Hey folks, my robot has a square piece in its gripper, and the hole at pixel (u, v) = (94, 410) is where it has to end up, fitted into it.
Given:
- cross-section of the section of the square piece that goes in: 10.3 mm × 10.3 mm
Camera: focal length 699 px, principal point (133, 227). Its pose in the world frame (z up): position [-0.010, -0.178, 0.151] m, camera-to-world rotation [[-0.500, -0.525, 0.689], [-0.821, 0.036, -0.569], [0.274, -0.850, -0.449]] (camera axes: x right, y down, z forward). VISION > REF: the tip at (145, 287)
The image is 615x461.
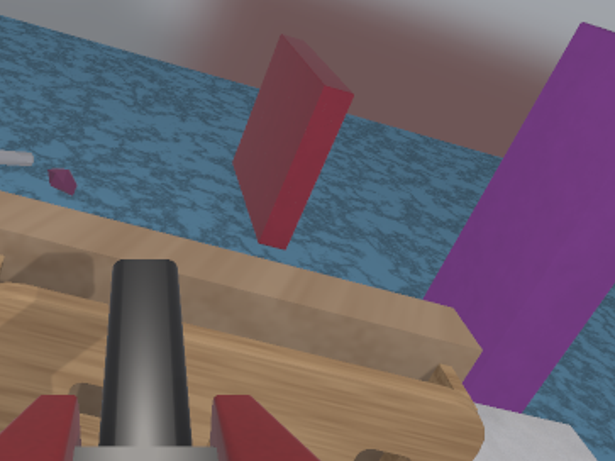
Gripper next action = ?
Twist the square piece 16 degrees clockwise, as seen from its rear end. Shift the square piece 7.5 mm left and 32.6 mm away from the camera. Then slide it straight in.
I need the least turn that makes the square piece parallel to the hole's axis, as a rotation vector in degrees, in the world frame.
[0, 0, 0]
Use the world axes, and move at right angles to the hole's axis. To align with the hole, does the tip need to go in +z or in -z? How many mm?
-z, 33.4 mm
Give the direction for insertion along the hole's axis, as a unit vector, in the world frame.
[0.85, -0.53, 0.00]
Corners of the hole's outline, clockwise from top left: (73, 381), (131, 394), (115, 437), (59, 425)
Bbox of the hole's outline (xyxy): [59, 381, 131, 437]
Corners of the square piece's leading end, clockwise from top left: (111, 259), (178, 258), (177, 313), (113, 313)
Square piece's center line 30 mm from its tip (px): (145, 421)
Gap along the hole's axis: 7.1 mm
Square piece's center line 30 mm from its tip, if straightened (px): (145, 421)
